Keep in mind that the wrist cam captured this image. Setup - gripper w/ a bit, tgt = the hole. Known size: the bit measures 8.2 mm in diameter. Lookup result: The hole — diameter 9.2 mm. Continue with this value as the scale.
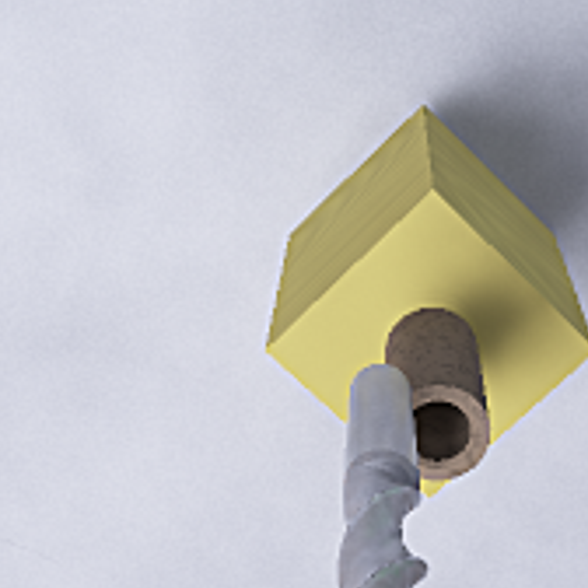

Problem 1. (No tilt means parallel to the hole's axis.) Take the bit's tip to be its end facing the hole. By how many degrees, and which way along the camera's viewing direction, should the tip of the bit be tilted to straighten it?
10° toward the camera

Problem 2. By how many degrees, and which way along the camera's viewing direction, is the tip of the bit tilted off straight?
10° away from the camera

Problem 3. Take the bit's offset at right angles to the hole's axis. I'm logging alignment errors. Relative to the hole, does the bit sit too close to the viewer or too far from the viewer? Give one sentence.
It sits too close to the viewer.

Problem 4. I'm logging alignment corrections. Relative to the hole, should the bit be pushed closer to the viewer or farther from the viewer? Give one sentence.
It should be pushed farther from the viewer.

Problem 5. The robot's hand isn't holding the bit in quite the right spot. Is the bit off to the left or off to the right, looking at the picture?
It's off to the left.
